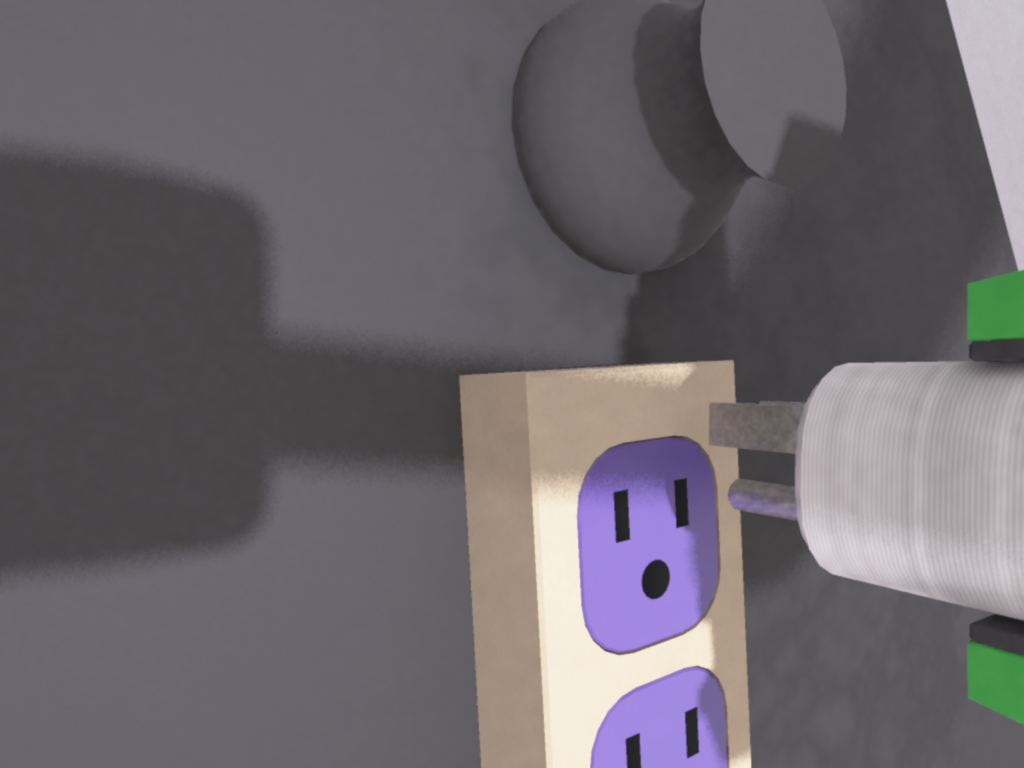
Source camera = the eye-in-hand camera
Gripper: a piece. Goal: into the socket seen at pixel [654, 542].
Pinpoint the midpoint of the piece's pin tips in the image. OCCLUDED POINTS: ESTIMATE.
(735, 455)
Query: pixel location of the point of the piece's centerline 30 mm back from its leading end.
(960, 480)
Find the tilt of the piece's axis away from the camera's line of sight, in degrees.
56°
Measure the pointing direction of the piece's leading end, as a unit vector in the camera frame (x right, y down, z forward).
[-0.59, -0.01, 0.81]
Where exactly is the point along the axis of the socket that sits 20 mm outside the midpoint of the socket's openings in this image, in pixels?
(765, 572)
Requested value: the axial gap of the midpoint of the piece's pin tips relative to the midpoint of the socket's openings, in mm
7.5 mm
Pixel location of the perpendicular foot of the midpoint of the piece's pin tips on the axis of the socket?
(691, 552)
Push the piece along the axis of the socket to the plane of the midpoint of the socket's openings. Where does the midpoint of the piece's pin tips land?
(697, 451)
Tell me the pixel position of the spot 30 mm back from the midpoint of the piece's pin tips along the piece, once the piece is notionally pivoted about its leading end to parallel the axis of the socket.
(951, 478)
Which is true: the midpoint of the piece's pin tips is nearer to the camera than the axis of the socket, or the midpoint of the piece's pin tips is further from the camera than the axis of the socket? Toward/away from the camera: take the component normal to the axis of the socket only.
further
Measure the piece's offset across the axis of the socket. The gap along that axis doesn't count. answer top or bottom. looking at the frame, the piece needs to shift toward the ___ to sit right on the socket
bottom
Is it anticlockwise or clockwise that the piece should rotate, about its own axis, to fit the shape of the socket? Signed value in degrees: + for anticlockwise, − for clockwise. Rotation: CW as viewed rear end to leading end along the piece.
+4
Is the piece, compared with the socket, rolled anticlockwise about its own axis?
no
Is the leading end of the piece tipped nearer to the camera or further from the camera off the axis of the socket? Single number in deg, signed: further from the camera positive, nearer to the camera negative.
-4
